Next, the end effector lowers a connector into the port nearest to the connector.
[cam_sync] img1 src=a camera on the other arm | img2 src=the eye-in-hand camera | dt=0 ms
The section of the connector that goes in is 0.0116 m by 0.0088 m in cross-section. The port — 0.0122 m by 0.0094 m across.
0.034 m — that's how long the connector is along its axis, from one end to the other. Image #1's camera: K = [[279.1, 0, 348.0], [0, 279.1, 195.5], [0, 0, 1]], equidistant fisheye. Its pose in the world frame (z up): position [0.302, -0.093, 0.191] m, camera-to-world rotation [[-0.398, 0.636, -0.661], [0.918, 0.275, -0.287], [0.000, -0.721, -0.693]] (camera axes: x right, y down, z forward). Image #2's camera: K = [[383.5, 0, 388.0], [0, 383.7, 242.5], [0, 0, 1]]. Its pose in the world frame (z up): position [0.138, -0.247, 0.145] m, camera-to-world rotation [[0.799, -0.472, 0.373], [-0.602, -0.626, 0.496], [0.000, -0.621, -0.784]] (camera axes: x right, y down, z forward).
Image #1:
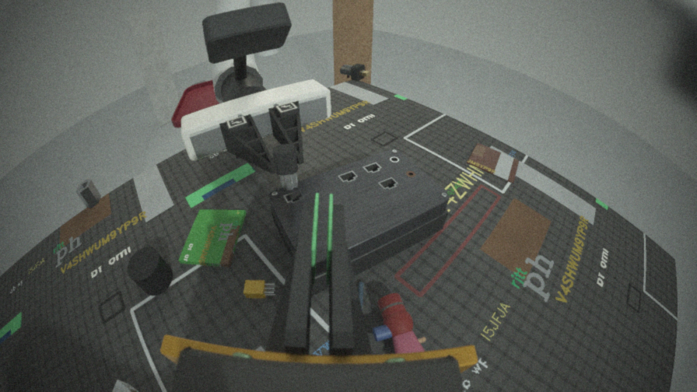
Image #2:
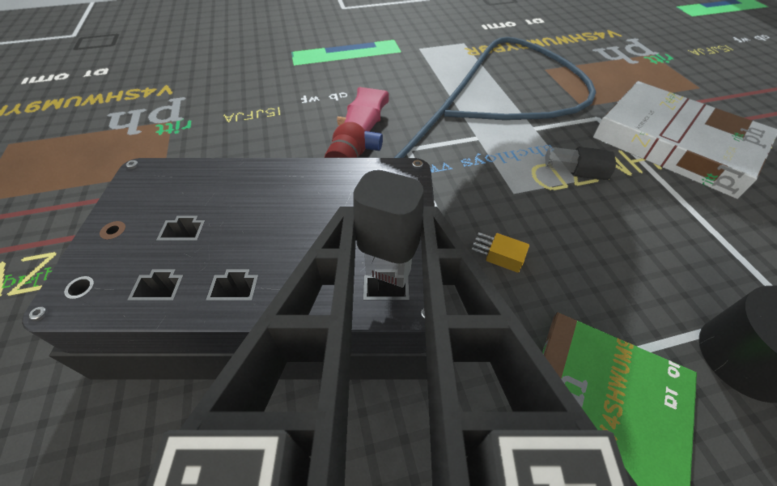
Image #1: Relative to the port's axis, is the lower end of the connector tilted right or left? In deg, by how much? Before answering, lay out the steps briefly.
Lower end at (290,185)
30 mm back along its center line: (284,153)
If it were straight, that would be at (284,153)
The difference has a component of 0.1 px left
At about 1.43 px/mm, that's 0.1 / 1.43 = 0.1 mm
Its rear end leans asin(0.1 / 30) = 0° that way
Final answer: 0 deg
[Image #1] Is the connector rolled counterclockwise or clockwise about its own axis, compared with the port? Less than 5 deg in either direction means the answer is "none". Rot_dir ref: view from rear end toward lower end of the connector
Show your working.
Across its lower end, its midline runs from (282,186) to (297,184)
Matched to the port, that would run from (283,187) to (297,182)
So it's rolled about 22° clockwise
Final answer: Clockwise
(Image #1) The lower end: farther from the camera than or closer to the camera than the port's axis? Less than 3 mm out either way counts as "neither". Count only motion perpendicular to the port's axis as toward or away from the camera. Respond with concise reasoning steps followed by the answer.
Image #1: lower end at (290,185), port at (293,196)
Image #2: lower end at (388,272), port at (386,287)
Let g be the gap along the axis, d the offset away from image #1's camera, and s the offset to the right in image #1
s ≈ -1.1 mm
In image #1 it looks 8.6 mm out along the axis: 0.73 g + 0.68 d = 8.6
In image #2 it looks 4.2 mm out along the axis: 0.53 g - 0.82 d + 0.21 s = 4.2
Solving: g = 10.5 mm, d = 1.4 mm
Final answer: neither
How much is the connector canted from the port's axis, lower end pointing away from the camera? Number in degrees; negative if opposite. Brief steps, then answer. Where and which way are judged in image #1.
Lower end at (290,185)
30 mm back along its center line: (284,153)
If it were straight, that would be at (284,153)
The difference has a component of 0.3 px farther from the camera
At about 0.8 px/mm, that's 0.3 / 0.8 = 0.4 mm
Its rear end leans asin(0.4 / 30) = 1° that way, so its lower end points closer to the camera
Final answer: -1
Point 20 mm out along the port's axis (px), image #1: (290,176)
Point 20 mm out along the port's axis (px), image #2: (385,248)
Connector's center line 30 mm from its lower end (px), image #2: (388,201)
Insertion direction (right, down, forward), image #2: [0.00, 0.62, 0.78]
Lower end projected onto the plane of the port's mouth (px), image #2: (388,291)
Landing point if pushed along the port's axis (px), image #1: (292,195)
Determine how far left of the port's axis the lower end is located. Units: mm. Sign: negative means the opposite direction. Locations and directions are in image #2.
-0.7
